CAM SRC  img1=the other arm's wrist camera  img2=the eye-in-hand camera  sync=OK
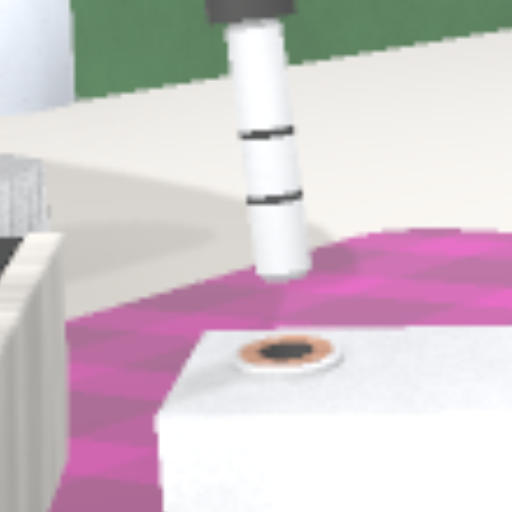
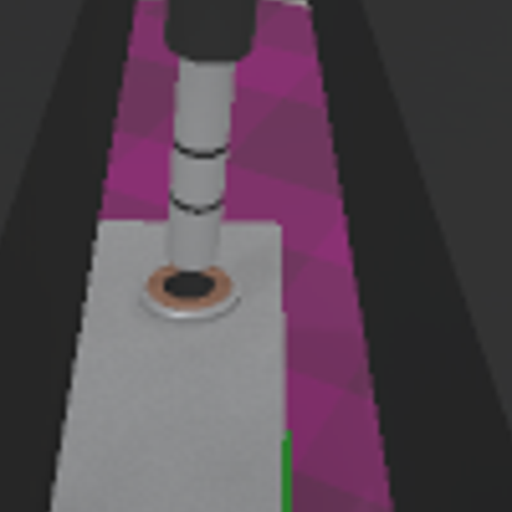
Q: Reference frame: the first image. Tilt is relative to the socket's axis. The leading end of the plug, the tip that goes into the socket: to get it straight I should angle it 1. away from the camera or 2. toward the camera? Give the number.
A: 1
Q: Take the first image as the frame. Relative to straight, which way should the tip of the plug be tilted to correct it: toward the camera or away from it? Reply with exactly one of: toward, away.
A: away
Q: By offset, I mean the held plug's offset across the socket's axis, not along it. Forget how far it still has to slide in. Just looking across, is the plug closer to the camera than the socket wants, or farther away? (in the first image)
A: farther away
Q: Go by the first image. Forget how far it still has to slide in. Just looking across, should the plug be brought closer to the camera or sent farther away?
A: closer
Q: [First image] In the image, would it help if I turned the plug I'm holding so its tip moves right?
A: No
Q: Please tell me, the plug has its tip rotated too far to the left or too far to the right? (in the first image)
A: Too far to the right.
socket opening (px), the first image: (286, 351)
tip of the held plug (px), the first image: (285, 277)
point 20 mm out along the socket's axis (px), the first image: (274, 181)
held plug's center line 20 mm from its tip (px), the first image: (263, 105)
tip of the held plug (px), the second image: (191, 260)
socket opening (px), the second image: (189, 285)
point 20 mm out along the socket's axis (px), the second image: (188, 138)
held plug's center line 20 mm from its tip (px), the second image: (202, 117)
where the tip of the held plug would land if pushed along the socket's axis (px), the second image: (191, 311)
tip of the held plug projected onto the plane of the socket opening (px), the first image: (289, 335)
